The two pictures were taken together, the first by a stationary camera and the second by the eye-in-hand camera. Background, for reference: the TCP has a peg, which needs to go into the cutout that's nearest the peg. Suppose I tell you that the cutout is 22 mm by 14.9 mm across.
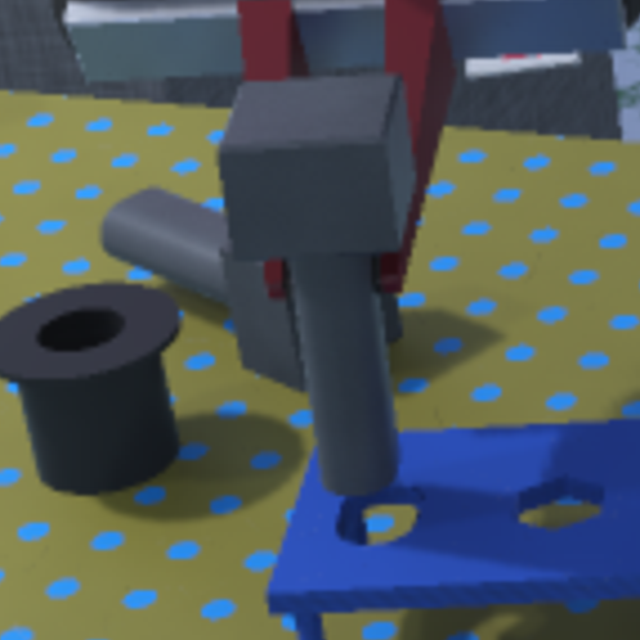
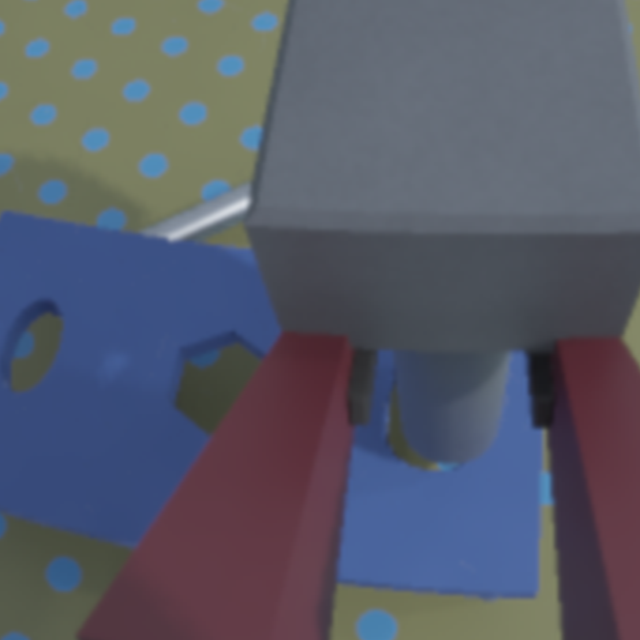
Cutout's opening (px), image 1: (378, 512)
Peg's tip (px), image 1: (361, 467)
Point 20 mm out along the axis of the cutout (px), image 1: (363, 422)
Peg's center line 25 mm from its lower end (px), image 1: (344, 351)
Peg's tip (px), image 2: (450, 397)
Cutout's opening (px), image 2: (435, 407)
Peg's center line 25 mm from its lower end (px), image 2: (452, 329)
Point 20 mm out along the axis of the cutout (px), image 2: (437, 355)
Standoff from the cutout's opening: 9.0 mm
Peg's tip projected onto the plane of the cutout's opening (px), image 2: (449, 418)
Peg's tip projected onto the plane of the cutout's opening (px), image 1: (368, 507)

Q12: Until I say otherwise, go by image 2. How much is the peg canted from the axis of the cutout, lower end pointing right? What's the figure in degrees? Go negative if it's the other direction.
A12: 1

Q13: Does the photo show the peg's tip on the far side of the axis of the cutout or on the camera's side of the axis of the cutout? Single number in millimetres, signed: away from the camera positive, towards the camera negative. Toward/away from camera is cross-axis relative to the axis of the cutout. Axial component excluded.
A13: -1.9

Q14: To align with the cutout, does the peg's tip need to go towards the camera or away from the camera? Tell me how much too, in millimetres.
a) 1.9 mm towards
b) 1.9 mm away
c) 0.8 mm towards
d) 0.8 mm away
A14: b

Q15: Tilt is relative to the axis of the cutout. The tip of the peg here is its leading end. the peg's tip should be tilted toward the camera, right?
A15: yes

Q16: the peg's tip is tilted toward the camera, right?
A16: no

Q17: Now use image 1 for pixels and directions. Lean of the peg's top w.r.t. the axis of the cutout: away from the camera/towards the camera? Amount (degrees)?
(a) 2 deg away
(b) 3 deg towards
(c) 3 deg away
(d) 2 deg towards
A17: a

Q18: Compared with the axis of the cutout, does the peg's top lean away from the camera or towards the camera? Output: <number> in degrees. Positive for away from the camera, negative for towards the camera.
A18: 2
